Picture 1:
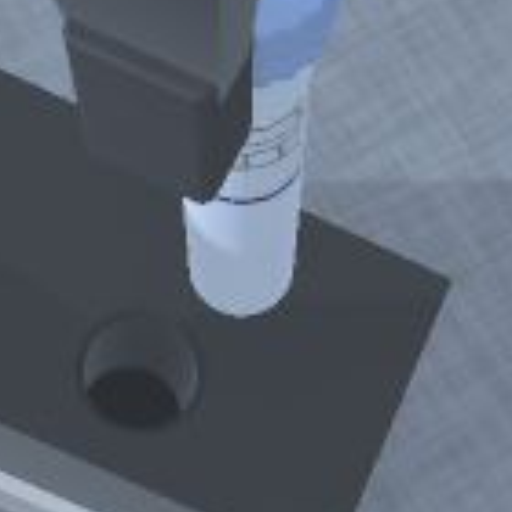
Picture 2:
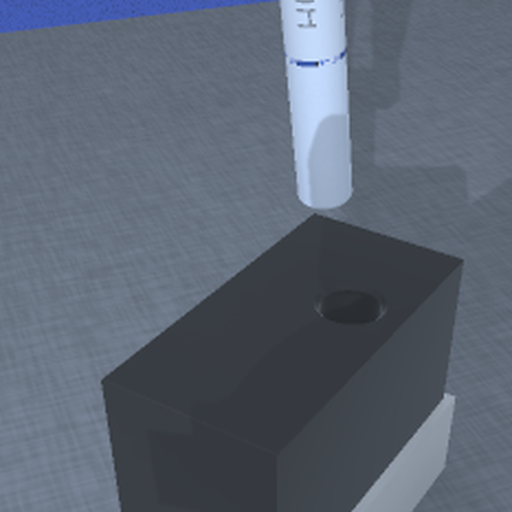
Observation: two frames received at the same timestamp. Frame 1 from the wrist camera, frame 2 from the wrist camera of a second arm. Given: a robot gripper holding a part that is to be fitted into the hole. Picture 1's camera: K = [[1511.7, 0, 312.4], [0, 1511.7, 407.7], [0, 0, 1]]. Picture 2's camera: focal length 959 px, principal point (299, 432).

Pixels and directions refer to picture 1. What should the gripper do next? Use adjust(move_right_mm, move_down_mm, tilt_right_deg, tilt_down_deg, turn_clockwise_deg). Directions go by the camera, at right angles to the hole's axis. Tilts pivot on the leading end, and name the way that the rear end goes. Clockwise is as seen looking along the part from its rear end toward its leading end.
adjust(-12.7, 9.8, 7, 4, 0)
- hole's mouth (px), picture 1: (141, 371)
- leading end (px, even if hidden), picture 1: (241, 269)
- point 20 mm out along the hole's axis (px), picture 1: (149, 341)
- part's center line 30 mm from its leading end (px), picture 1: (241, 182)
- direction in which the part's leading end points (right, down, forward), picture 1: [-0.05, 0.27, 0.96]
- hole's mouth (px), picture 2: (350, 303)
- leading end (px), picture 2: (325, 195)
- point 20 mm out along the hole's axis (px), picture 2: (354, 240)
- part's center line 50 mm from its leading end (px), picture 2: (312, 13)
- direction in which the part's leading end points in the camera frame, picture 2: [0.08, 0.68, 0.73]
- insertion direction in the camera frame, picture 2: [-0.02, 0.76, 0.66]
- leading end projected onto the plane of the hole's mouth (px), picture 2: (322, 276)
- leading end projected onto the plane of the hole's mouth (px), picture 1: (222, 314)
